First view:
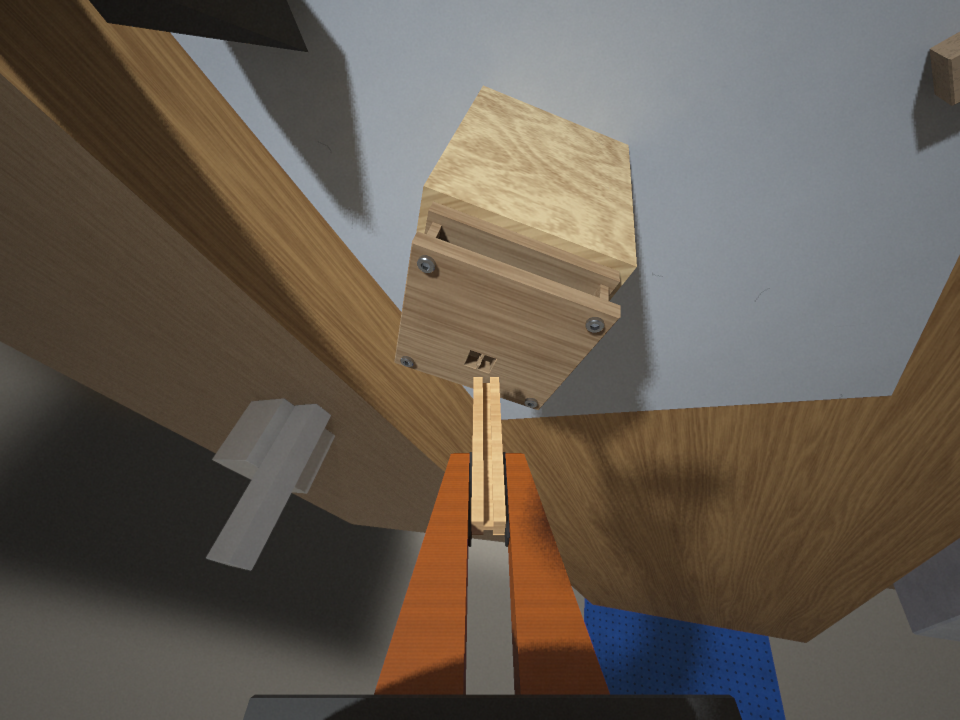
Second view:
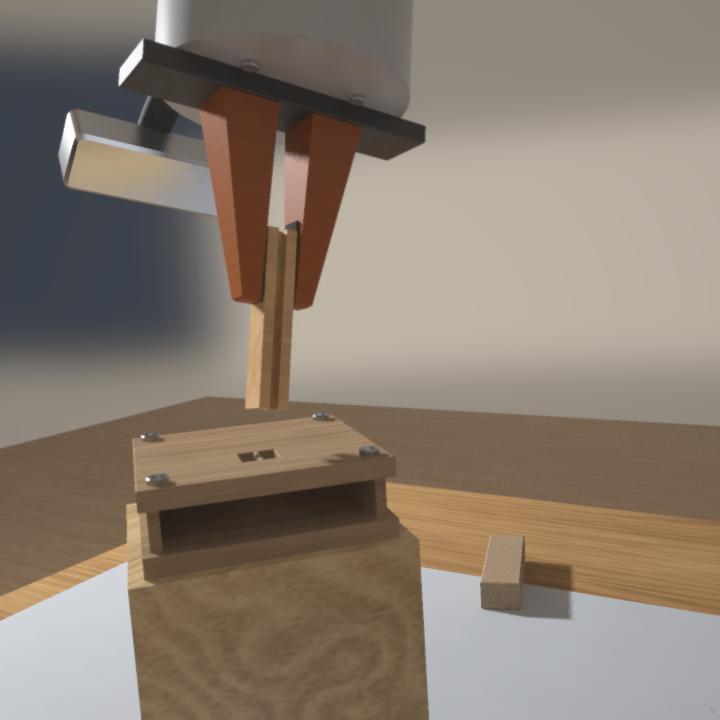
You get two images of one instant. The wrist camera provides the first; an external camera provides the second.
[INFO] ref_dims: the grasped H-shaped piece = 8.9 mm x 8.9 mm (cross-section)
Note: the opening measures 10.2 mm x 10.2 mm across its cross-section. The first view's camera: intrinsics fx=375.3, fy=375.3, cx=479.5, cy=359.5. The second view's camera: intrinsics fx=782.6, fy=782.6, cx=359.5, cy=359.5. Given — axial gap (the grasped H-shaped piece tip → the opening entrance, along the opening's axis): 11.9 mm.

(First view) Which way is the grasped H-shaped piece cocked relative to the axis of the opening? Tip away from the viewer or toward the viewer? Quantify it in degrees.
away, 9 degrees

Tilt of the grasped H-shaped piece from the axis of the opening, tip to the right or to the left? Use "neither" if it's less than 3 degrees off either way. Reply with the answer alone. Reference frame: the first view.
left

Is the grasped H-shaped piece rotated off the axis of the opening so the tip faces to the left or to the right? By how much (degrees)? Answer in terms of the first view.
left, 11 degrees

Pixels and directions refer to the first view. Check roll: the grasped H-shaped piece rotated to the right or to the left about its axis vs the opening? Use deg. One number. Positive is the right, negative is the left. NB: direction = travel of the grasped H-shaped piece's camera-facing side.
-16

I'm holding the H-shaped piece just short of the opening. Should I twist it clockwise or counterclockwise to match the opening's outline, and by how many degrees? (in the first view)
Clockwise, 16 degrees.

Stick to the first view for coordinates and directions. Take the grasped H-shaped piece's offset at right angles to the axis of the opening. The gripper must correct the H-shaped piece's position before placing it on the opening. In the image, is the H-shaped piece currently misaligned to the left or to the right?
To the right

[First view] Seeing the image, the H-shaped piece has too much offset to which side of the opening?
The right

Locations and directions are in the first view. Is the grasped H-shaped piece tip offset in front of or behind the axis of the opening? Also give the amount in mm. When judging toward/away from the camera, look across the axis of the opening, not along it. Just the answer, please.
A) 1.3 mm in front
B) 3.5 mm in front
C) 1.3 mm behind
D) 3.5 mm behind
B

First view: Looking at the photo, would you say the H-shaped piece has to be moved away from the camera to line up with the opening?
Yes
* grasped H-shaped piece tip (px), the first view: (486, 385)
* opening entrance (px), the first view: (480, 362)
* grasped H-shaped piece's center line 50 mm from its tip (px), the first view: (488, 525)
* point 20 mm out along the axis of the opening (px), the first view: (468, 405)
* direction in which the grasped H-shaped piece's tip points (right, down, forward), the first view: [0.00, -0.70, 0.71]
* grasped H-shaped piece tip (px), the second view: (266, 409)
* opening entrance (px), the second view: (258, 455)
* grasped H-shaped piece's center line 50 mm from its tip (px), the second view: (275, 234)
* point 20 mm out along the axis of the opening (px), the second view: (252, 383)
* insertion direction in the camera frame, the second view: [0.06, 0.99, 0.13]
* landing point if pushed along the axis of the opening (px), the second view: (269, 450)
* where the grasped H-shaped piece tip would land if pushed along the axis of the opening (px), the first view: (492, 359)
